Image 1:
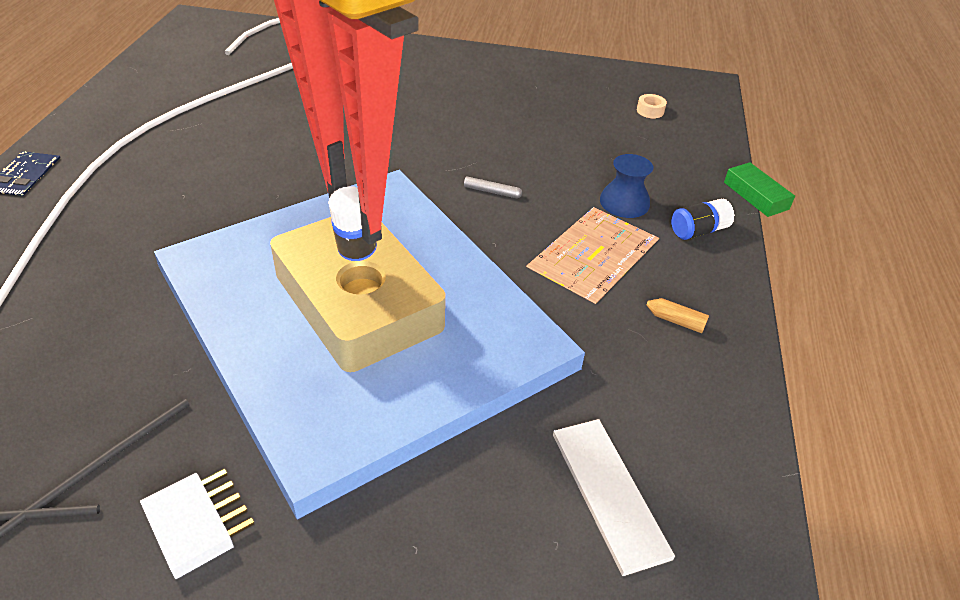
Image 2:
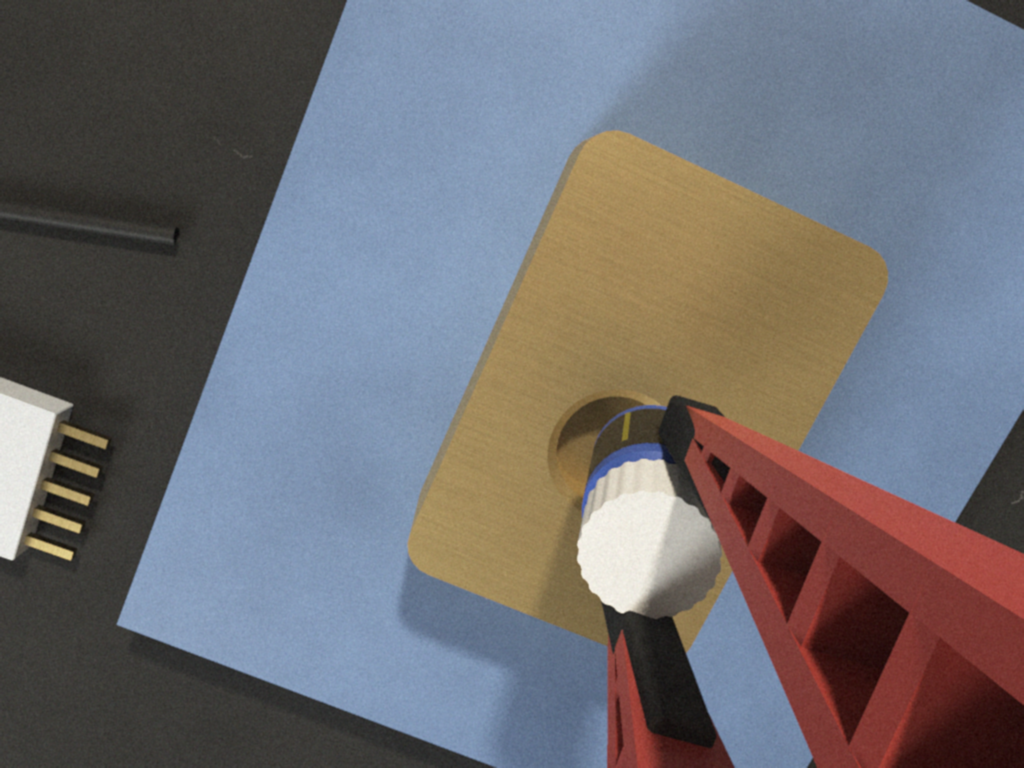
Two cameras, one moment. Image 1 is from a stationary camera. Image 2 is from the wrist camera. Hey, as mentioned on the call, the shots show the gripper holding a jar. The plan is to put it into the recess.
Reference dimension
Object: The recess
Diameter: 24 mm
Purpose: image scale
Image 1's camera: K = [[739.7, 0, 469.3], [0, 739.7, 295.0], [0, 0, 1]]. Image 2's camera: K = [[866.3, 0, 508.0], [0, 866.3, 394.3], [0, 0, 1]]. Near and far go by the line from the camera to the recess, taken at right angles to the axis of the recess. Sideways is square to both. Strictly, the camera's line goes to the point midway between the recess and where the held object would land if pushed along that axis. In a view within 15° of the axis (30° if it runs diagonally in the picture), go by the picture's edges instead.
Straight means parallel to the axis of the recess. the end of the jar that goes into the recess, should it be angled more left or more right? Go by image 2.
left

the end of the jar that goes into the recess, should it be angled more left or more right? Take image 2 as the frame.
left

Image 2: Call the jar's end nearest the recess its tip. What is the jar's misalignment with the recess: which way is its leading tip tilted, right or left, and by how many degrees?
Right, 11 degrees

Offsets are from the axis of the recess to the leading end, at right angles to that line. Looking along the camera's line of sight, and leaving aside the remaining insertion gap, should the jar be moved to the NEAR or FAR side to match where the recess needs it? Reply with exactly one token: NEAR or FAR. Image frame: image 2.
FAR

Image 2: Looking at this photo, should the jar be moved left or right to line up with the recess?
It should be moved left.

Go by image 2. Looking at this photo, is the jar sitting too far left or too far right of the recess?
It's sitting too far right.

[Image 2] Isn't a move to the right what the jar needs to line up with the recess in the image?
No
